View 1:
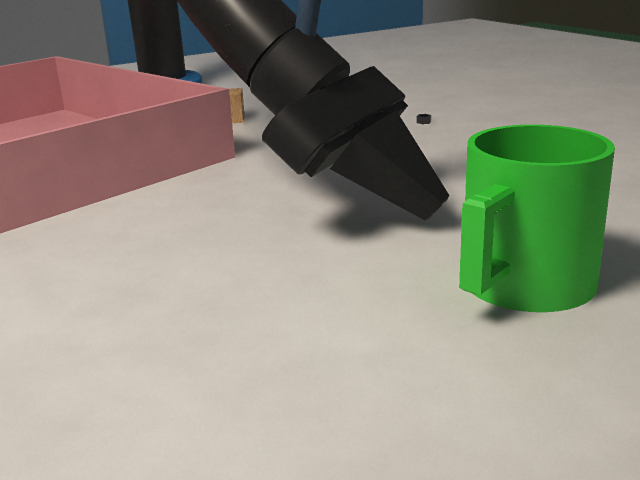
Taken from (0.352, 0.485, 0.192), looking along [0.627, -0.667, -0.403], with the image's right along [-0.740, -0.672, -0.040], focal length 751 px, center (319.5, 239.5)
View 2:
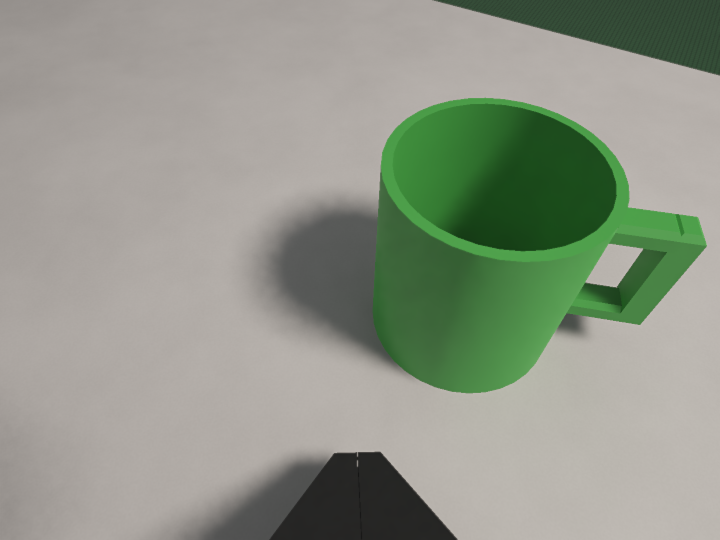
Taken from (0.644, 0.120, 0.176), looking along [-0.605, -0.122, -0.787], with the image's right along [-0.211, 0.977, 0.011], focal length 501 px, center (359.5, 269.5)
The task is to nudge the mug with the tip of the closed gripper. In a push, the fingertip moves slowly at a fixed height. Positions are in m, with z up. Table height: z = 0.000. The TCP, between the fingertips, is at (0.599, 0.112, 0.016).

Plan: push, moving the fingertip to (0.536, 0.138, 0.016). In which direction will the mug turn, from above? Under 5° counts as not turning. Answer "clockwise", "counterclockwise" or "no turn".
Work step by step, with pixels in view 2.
The push goes from (357, 475) to (461, 321).
In view 2, it goes mostly up.
The center of mass is at (490, 265). Projected to the push's height, it's at (480, 293).
The push's line passes through the center of mass.
Pushing up, through the center of mass, slides it with almost no turn.
Answer: no turn

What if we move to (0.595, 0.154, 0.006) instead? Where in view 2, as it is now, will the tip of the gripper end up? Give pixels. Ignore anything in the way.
(488, 499)
